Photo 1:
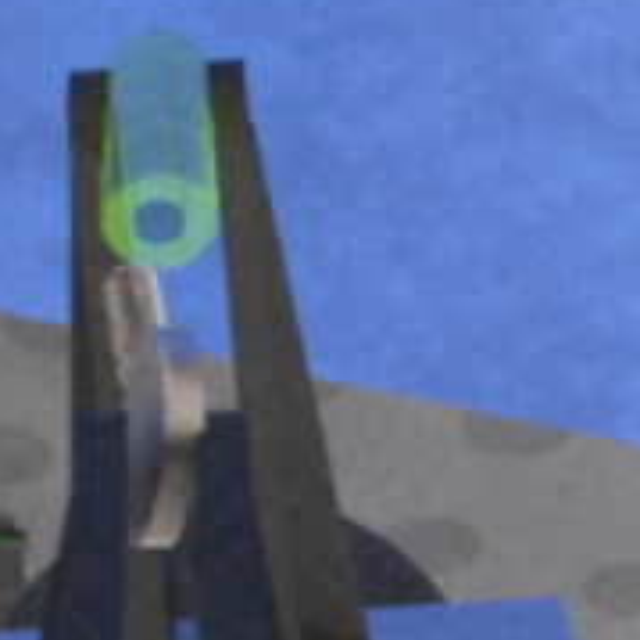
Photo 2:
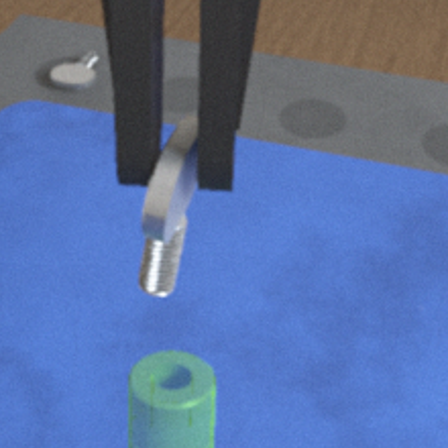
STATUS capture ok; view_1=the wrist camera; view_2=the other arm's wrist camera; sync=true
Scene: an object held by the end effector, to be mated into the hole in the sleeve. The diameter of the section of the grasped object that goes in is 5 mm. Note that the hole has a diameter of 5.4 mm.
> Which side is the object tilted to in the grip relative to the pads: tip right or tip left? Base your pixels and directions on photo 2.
Left
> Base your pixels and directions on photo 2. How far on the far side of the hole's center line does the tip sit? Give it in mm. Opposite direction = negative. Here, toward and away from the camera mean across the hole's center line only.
+3.1
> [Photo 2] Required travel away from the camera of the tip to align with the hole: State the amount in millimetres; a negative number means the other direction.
-3.1
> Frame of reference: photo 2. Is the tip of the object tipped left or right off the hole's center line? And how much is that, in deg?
9 degrees left
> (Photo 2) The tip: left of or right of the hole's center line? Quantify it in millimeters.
2.3 mm left
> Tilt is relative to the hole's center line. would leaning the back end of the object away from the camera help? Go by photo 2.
yes
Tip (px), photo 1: (129, 282)
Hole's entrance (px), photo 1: (158, 222)
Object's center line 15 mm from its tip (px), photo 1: (154, 413)
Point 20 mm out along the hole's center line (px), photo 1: (157, 368)
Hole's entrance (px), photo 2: (172, 376)
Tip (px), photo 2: (155, 284)
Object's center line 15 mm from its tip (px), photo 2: (173, 190)
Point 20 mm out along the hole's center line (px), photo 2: (174, 245)
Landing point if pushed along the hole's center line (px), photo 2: (155, 361)
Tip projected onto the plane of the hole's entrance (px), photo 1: (131, 198)
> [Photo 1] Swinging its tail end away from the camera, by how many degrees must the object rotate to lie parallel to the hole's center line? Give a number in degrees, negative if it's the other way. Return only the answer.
-4
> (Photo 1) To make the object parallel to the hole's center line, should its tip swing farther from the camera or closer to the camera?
Farther
